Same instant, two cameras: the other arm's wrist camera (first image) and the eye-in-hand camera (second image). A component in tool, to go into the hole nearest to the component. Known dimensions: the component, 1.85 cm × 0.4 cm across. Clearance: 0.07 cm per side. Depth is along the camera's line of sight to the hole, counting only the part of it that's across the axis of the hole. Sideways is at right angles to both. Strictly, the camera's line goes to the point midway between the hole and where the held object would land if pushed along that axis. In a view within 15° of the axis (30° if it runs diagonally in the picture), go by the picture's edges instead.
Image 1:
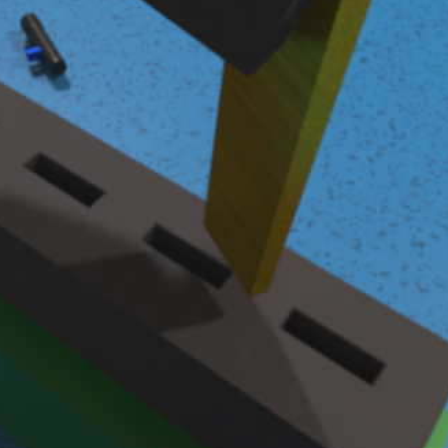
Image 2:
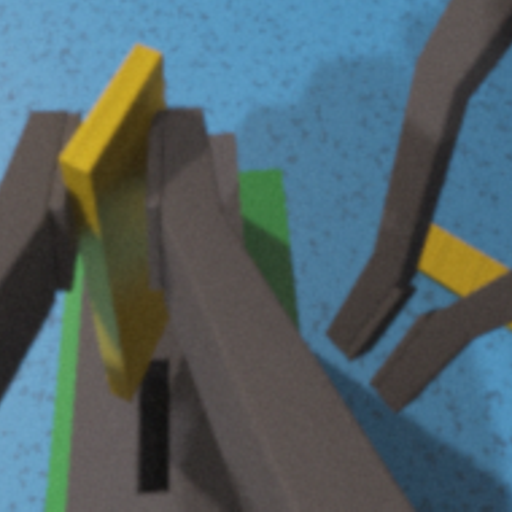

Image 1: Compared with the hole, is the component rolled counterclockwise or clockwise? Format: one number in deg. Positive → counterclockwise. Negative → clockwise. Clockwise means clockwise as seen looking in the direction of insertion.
-27
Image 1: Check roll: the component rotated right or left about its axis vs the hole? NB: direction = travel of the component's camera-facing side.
Left
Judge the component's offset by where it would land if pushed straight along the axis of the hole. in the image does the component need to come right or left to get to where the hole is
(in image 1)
left
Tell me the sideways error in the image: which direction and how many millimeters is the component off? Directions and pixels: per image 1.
Right, 9.5 mm
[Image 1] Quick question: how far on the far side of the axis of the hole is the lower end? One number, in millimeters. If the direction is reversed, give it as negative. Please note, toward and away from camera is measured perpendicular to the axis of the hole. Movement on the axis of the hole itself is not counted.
-3.7
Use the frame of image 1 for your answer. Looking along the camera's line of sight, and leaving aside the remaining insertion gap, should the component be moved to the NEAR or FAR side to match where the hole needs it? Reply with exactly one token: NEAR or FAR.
FAR
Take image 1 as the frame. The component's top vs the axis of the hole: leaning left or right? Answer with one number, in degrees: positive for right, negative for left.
0
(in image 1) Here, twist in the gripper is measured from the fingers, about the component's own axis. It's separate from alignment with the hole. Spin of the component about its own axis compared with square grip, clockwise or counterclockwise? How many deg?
Clockwise, 26 degrees
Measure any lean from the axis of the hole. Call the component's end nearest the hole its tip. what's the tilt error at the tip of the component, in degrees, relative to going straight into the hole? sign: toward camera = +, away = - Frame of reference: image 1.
-4°
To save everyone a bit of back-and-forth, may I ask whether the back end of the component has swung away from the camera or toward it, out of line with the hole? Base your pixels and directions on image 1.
Toward
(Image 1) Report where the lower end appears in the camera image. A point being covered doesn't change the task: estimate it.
(234, 257)
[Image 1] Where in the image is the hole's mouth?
(186, 255)
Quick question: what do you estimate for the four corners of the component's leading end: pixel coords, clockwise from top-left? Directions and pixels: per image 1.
(202, 225), (220, 217), (268, 291), (249, 299)
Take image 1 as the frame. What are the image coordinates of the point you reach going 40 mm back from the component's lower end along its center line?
(271, 95)
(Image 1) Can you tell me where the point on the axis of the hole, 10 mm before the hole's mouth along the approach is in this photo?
(189, 224)
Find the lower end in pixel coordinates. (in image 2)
(145, 345)
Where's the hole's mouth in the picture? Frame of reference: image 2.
(154, 422)
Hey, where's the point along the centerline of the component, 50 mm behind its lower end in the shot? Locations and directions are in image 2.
(127, 203)
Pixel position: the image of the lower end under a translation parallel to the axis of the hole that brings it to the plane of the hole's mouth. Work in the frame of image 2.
(149, 359)
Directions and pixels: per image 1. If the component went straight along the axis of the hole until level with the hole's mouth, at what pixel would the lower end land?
(229, 277)
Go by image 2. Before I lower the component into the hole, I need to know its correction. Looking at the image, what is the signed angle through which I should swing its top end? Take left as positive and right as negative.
4°
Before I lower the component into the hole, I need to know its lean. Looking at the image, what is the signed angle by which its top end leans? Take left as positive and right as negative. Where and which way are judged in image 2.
-4°
